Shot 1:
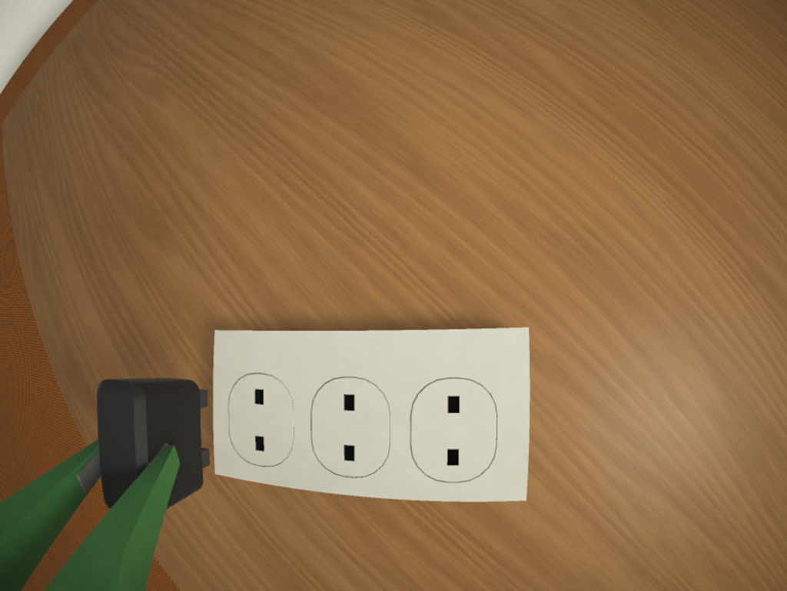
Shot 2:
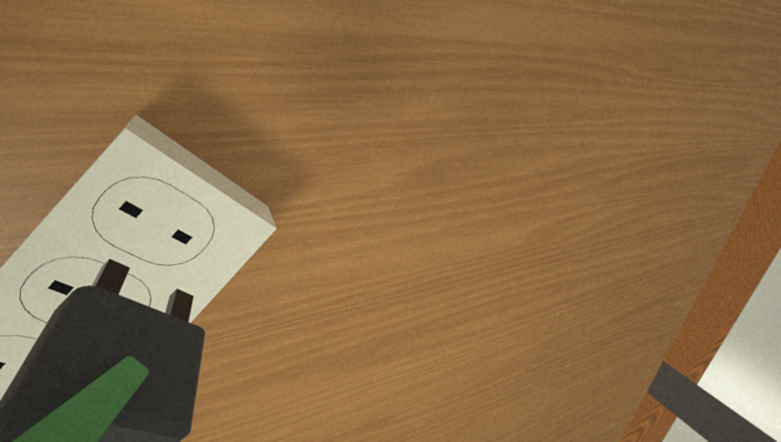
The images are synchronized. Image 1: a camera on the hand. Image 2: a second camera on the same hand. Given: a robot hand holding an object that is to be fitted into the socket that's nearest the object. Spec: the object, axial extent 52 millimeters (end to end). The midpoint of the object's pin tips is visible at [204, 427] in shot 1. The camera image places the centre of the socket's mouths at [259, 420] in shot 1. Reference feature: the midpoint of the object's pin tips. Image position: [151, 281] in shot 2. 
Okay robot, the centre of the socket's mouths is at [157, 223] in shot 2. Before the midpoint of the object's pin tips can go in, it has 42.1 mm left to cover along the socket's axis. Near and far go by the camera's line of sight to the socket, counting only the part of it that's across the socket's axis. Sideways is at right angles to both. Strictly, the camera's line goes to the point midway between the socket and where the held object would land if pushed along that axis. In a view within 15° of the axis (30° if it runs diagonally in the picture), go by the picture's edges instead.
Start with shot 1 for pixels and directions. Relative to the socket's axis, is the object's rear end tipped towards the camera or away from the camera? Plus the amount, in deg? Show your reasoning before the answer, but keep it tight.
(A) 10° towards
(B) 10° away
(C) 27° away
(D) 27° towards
Tip at [204, 427]
50 mm back along its center line: [122, 451]
If it were straight, that would be at [98, 444]
The difference has a component of 19.2 px towards the camera
At about 2.1 px/mm, that's 19.2 / 2.1 = 9.1 mm
Its rear end leans asin(9.1 / 50) = 10° that way, so its tip points away from the camera
Answer: A

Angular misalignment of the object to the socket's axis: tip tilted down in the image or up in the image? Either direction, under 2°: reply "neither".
up

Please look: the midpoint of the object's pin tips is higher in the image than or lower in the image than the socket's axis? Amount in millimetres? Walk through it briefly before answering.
Tip at [204, 427], socket at [259, 420]
Gap along the axis ≈ 42.1 mm
Pushed straight in, it lands at [259, 416]
Its miss has a component of 4.1 px up in the image
Scale that way ≈ 2.17 px/mm
Offset = 4.1 / 2.17 = 1.9 mm
Answer: higher, 1.9 mm

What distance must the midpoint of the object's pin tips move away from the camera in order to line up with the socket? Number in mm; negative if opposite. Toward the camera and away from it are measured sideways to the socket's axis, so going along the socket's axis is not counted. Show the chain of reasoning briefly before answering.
Shot 1: tip at [204, 427], socket at [259, 420]
Shot 2: tip at [151, 281], socket at [157, 223]
Let g be the gap along the axis, d the offset away from shot 1's camera, and s the offset downward in shot 1
s ≈ -1.9 mm
In shot 1 it looks 21.1 mm out along the axis: 0.52 g + 0.86 d + 0.01 s = 21.1
In shot 2 it looks 19.2 mm out along the axis: 0.43 g - 0.89 d - 0.14 s = 19.2
Solving: g = 42.1 mm, d = -0.9 mm
Answer: 0.9
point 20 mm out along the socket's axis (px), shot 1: [235, 425]
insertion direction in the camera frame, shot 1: [0.19, 0.17, 0.97]
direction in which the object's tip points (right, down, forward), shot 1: [0.00, 0.17, 0.99]
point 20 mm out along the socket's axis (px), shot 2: [152, 246]
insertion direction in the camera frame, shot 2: [-0.42, -0.42, 0.80]
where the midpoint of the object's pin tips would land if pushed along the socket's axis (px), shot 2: [161, 227]

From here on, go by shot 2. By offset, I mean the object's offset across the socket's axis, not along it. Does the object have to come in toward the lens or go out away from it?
in
